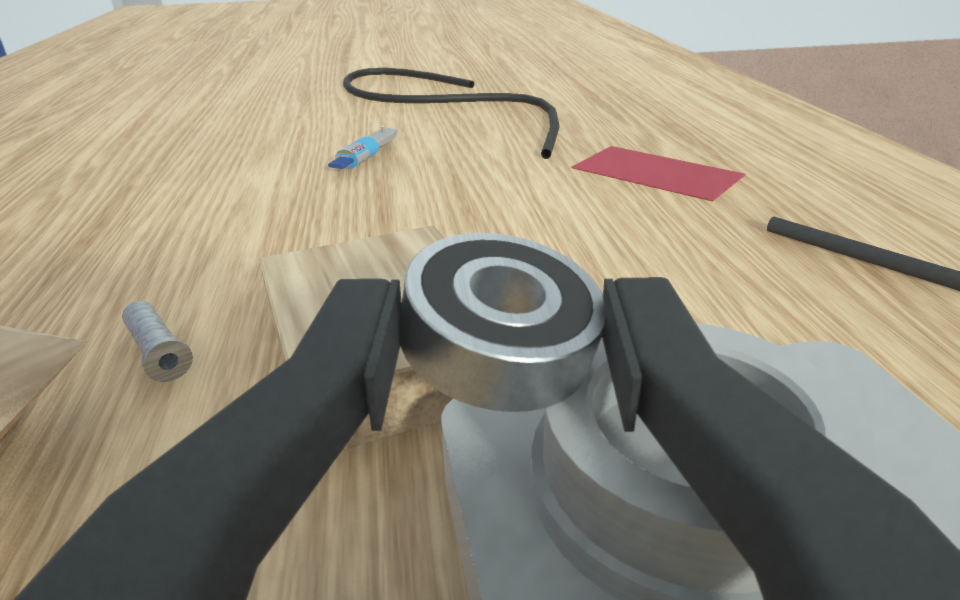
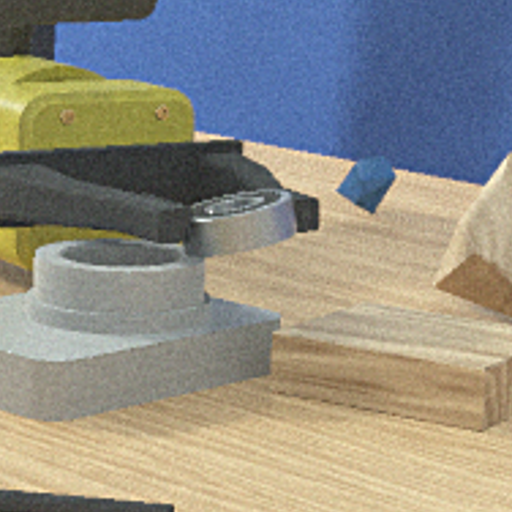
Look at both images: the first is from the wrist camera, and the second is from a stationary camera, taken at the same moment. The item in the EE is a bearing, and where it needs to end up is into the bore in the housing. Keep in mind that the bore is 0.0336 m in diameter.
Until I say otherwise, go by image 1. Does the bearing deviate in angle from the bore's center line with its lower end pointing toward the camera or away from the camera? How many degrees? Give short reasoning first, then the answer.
If it were straight, the bearing would be seen about 55° from end-on
It's seen about 50° from end-on
Its rear end leans 55 - 50 = 5° toward the camera, so its lower end points away from the camera
Answer: Away, 5°
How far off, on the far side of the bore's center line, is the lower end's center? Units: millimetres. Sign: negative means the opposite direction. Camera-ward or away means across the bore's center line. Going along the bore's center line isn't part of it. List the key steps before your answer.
Image 1: lower end at [495, 338], bore at [701, 406]
Image 2: lower end at [241, 241], bore at [120, 254]
Let g be the gap along the axis, d the offset away from image 1's camera, and s the offset to the right in image 1
s ≈ -34.0 mm
In image 1 it looks 3.4 mm out along the axis: 0.78 g + 0.61 d + 0.12 s = 3.4
In image 2 it looks 4.8 mm out along the axis: 0.98 g - 0.18 d - 0.07 s = 4.8
Solving: g = 3.8 mm, d = 7.4 mm
Answer: 7.4
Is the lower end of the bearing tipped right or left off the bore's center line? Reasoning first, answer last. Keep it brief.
Lower end at [495, 338]
10 mm back along its center line: [506, 293]
If it were straight, that would be at [494, 288]
The difference has a component of 12.7 px right
At about 6.05 px/mm, that's 12.7 / 6.05 = 2.1 mm
Its rear end leans asin(2.1 / 10) = 12° that way, so its lower end points left
Answer: Left
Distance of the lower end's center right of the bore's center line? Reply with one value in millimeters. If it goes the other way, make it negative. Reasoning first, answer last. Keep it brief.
Lower end at [495, 338], bore at [701, 406]
Gap along the axis ≈ 3.9 mm
Pushed straight in, it lands at [495, 356]
Its miss has a component of 208.4 px left
Scale that way ≈ 6.13 px/mm
Offset = 208.4 / 6.13 = 34.0 mm
Answer: -34.0
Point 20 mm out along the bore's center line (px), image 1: [722, 296]
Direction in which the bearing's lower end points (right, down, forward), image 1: [-0.17, 0.78, 0.60]
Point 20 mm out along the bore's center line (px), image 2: [123, 185]
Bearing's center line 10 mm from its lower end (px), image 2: [234, 207]
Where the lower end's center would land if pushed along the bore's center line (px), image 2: [240, 254]
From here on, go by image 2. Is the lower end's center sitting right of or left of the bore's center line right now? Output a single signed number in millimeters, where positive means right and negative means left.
34.3
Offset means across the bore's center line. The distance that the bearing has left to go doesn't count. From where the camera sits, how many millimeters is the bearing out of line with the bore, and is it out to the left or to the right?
34.3 mm, to the right
